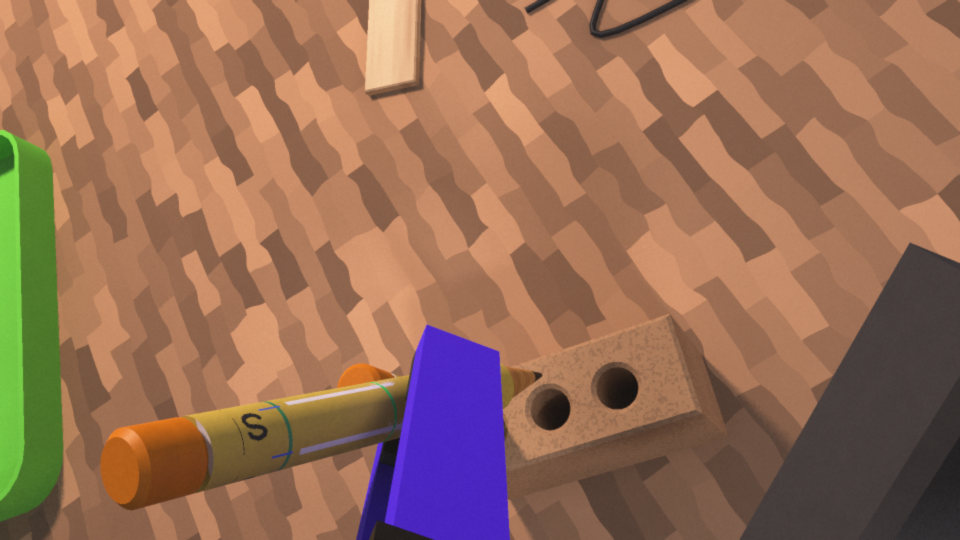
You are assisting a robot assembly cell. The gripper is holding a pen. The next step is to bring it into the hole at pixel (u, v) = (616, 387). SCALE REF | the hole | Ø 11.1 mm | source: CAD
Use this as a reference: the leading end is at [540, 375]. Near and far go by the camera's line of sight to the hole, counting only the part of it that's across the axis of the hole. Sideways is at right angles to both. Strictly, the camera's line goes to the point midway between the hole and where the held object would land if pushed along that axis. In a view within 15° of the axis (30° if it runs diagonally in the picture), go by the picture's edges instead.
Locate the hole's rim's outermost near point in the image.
[634, 398]
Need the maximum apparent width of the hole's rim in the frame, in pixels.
43 px
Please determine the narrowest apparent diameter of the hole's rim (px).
42 px
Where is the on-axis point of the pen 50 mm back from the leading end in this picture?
[389, 409]
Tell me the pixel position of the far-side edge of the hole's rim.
[598, 376]
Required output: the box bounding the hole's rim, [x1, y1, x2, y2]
[595, 366, 637, 408]
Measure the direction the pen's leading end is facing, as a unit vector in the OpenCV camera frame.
[0.57, -0.02, 0.82]
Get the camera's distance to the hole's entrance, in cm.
22.5 cm
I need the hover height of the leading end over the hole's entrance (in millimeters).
39.4 mm
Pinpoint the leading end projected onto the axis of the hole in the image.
[572, 357]
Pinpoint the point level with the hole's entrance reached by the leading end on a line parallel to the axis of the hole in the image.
[589, 401]
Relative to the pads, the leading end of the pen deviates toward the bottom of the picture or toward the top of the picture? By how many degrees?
0°
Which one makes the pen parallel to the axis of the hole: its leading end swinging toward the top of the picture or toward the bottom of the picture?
down
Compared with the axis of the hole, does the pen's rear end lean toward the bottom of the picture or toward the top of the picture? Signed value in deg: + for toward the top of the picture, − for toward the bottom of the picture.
-21
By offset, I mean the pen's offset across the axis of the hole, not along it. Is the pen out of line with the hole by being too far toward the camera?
No
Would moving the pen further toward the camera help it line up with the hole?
Yes
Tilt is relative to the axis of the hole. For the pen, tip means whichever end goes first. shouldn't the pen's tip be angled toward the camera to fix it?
no
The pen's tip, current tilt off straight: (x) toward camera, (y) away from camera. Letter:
x
